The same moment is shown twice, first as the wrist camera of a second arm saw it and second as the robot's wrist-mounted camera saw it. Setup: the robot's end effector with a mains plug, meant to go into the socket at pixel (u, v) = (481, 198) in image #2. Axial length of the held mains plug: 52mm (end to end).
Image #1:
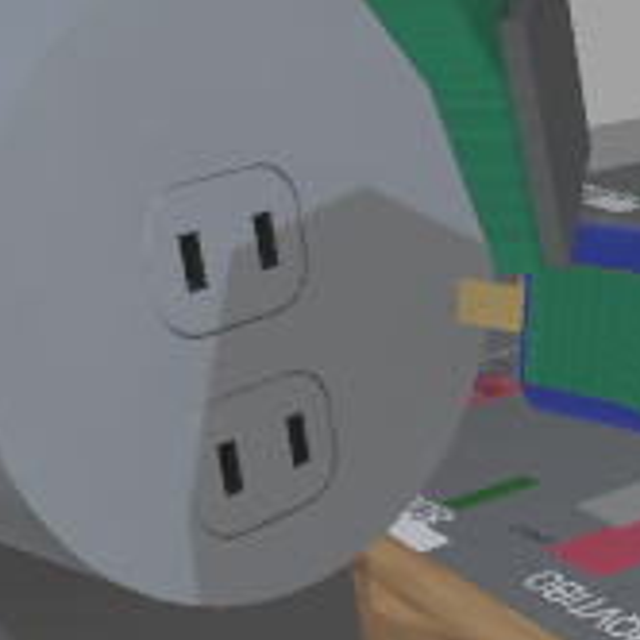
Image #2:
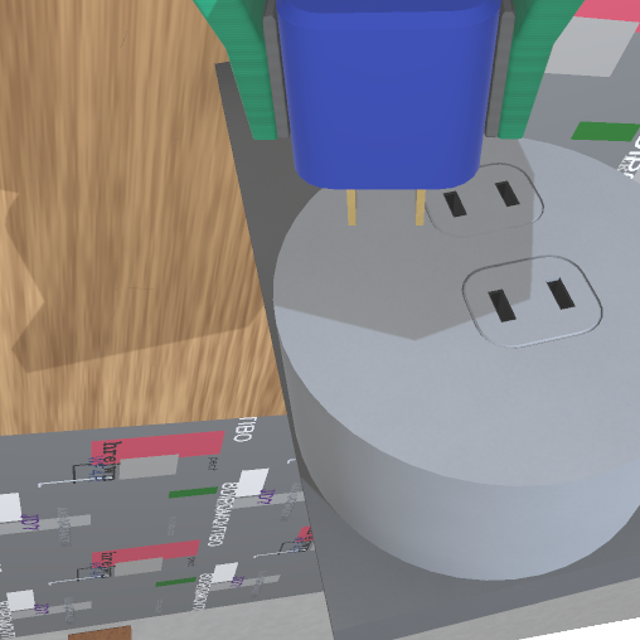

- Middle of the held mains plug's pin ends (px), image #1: (490, 299)
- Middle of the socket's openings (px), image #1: (265, 453)
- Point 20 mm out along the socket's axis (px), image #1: (360, 479)
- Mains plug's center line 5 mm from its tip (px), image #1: (515, 304)
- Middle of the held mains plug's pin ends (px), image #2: (385, 214)
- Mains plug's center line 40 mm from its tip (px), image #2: (387, 35)
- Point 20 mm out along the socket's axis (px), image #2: (490, 132)
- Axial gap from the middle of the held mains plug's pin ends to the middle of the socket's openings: 21 mm
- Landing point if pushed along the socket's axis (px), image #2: (385, 284)
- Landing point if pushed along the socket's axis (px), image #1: (387, 281)
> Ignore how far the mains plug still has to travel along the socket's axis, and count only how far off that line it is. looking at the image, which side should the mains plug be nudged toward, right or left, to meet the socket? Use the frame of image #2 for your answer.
right
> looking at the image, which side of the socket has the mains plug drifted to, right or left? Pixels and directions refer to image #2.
left
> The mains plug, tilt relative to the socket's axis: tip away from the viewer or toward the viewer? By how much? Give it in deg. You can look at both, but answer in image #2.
0°
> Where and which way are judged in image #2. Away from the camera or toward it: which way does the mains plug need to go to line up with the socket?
away
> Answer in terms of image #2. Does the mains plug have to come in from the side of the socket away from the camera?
No
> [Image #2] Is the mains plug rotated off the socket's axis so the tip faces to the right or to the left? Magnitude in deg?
0°
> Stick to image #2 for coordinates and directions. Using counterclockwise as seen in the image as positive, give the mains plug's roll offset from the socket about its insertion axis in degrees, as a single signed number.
-15
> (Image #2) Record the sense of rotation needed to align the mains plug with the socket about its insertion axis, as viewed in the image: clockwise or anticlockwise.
anticlockwise
